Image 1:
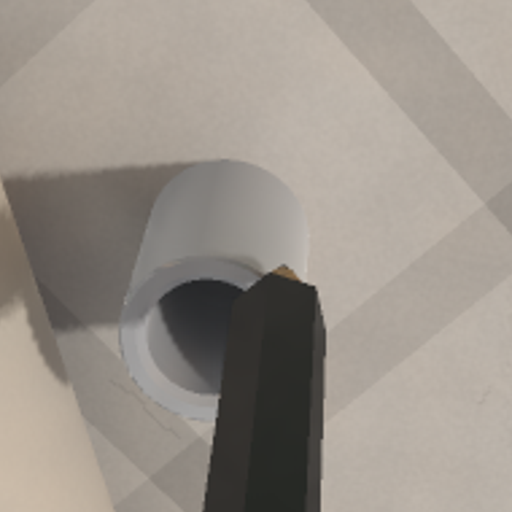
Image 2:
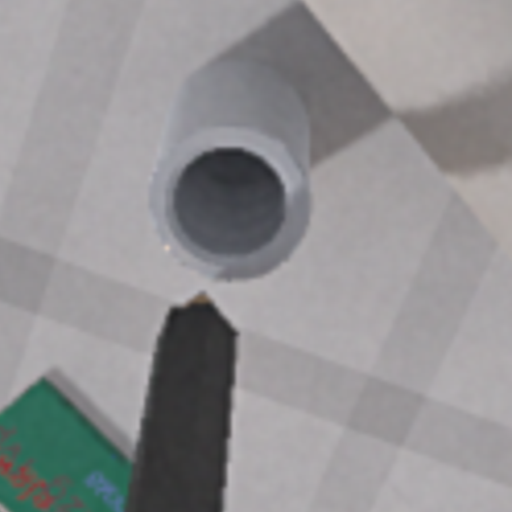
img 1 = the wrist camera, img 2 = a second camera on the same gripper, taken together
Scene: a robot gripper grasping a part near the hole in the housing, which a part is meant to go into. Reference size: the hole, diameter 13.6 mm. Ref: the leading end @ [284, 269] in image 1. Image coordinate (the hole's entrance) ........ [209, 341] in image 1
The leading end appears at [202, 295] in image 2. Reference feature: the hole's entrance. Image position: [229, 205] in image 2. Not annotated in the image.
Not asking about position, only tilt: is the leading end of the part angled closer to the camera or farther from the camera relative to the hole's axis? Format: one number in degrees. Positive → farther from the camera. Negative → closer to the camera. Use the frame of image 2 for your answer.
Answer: -0.8
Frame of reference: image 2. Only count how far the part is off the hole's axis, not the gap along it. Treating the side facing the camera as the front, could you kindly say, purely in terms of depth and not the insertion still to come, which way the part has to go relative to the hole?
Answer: Toward the front
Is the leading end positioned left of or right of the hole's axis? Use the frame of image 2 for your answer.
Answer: Left
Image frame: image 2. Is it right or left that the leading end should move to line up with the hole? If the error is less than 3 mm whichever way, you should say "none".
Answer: none
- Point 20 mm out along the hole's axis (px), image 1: [193, 422]
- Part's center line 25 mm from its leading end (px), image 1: [275, 363]
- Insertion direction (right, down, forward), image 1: [-0.05, -0.50, 0.86]
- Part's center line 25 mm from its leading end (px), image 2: [191, 379]
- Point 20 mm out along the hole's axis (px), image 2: [224, 262]
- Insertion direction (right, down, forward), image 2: [-0.03, -0.52, 0.86]
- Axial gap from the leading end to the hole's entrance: 0.2 mm
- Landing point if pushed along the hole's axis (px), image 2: [202, 294]
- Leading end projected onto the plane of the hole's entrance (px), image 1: [284, 268]
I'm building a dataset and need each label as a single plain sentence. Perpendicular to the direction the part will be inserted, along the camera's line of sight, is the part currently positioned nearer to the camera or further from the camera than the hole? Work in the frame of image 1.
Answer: It is positioned nearer to the camera.
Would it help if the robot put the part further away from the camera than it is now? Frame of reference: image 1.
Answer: Yes
